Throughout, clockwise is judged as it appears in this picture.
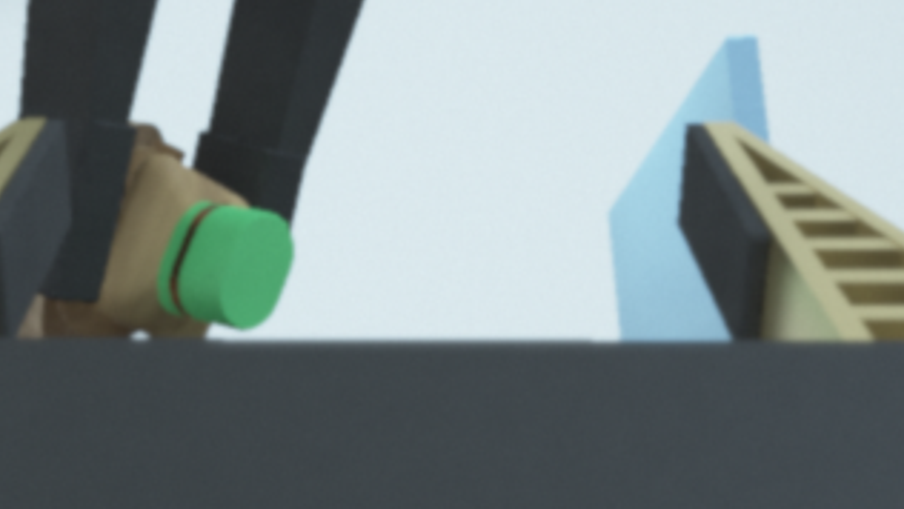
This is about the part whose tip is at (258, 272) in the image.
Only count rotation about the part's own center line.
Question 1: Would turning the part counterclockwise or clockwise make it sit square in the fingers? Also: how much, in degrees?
Counterclockwise, 17°
